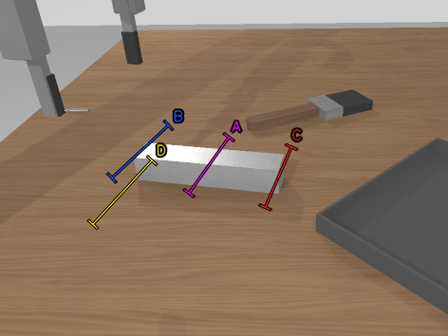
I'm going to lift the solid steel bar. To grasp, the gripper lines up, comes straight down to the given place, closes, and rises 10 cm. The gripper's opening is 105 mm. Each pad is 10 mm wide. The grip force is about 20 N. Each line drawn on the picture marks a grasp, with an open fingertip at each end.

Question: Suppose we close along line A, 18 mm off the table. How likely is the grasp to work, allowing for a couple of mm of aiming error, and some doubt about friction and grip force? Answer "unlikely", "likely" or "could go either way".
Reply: likely
